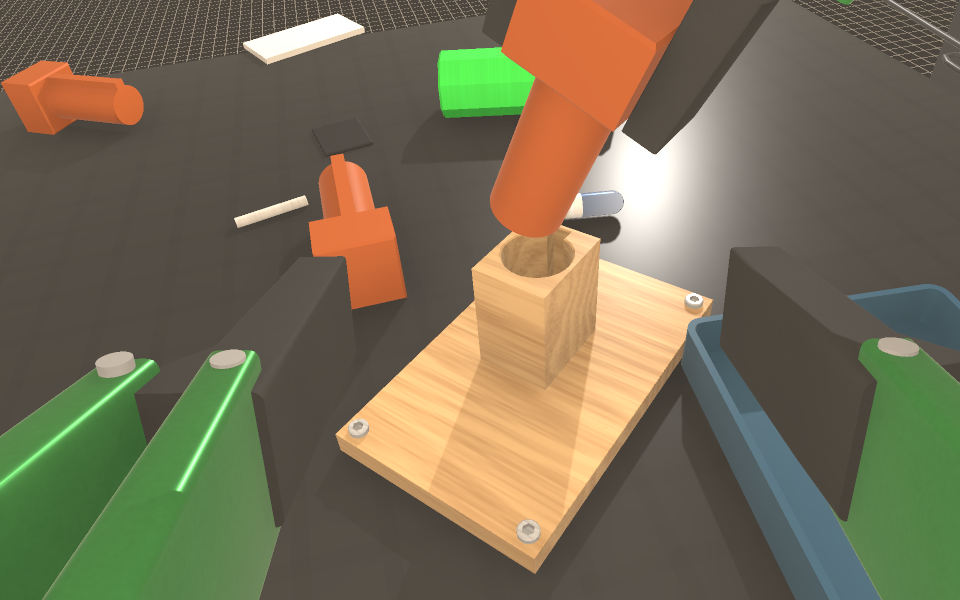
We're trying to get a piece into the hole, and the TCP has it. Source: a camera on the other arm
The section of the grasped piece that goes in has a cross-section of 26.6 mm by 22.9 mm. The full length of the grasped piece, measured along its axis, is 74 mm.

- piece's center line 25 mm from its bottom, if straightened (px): [524, 130]

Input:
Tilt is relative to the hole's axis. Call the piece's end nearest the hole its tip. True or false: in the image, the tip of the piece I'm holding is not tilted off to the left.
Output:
False

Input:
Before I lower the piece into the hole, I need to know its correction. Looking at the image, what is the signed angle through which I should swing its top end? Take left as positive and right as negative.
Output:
19°
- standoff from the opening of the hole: 20.6 mm

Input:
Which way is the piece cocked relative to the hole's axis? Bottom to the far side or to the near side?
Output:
far side

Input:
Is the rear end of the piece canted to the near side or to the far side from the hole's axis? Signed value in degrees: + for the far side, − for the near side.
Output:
-14

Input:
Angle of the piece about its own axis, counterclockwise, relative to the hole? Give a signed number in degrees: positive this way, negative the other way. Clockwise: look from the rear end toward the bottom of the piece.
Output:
-1

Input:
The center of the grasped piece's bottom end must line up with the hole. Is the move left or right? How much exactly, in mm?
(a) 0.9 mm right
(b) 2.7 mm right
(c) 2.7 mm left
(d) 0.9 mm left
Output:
b

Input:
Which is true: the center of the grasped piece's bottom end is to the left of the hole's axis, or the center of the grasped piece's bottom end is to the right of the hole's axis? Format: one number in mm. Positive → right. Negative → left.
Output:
-2.7
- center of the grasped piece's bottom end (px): [526, 207]

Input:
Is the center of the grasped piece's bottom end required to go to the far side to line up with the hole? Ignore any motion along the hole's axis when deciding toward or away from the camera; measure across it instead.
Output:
yes

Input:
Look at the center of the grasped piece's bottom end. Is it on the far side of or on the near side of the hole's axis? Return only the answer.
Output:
near side
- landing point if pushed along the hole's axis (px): [528, 261]
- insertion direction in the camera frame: [0.07, 0.74, 0.66]
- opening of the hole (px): [536, 253]
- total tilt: 23°
